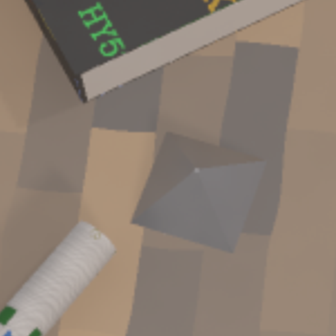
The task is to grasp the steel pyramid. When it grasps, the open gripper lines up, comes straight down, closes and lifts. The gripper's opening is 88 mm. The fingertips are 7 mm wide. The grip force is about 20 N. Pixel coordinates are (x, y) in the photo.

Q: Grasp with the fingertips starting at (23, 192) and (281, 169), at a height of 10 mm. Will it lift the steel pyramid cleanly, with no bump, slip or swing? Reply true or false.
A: false
